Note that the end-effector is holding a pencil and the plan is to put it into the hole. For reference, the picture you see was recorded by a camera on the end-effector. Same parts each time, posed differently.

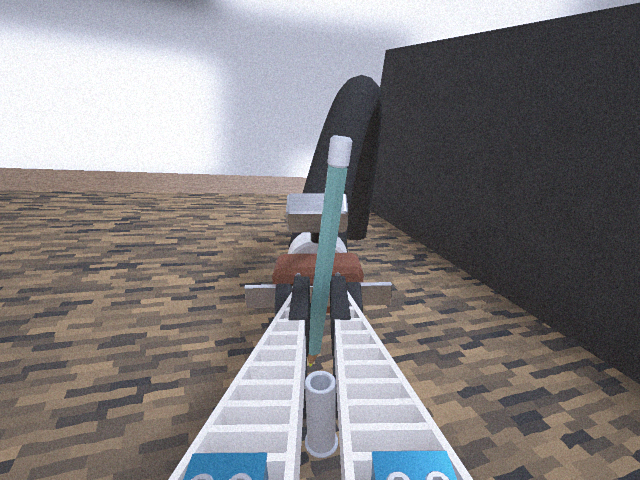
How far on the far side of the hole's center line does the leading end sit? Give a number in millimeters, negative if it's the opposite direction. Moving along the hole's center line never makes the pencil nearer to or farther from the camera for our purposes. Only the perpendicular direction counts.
-0.1

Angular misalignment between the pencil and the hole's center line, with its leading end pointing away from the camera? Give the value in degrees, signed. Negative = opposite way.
1
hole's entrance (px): (320, 381)
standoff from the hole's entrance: 10.5 mm

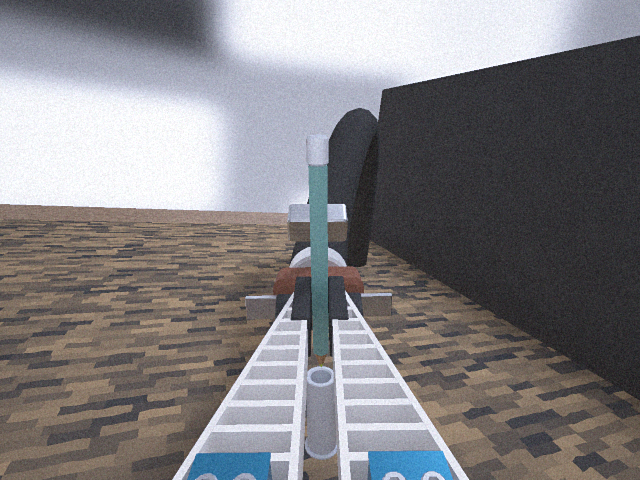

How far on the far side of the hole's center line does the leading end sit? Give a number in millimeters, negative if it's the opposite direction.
-1.5

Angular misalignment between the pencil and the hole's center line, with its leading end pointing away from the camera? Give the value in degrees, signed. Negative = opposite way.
6
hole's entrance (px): (320, 375)
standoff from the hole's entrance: 6.4 mm

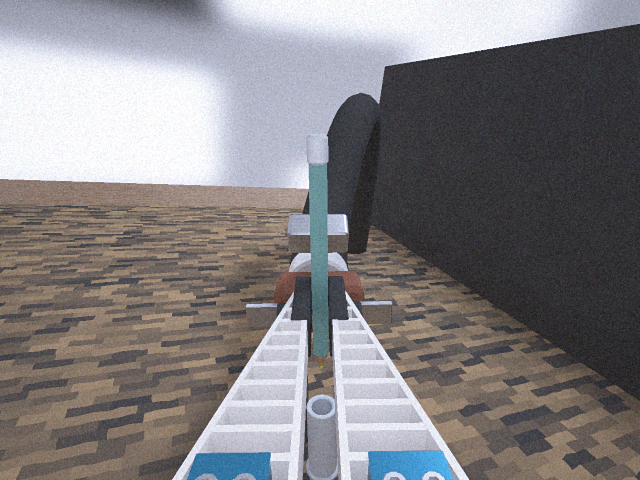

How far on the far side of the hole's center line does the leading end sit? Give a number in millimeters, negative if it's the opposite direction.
1.0

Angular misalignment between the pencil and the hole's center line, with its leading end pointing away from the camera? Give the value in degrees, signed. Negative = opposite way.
0
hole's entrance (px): (321, 405)
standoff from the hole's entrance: 23.1 mm

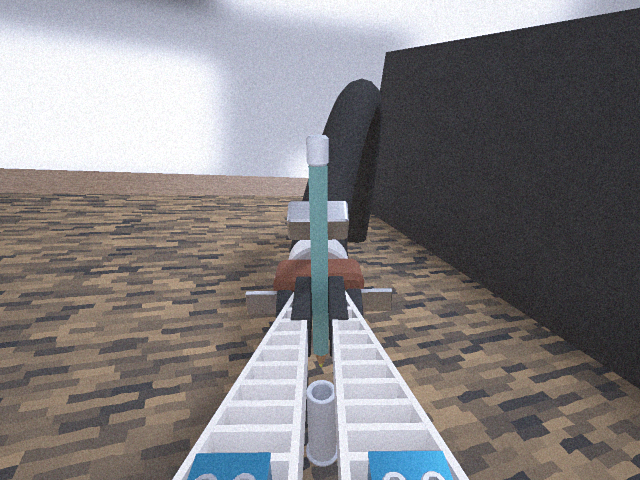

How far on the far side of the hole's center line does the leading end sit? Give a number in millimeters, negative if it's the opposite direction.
0.0

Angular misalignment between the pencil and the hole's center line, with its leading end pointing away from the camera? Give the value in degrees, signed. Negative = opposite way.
0
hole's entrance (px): (321, 391)
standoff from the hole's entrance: 16.2 mm
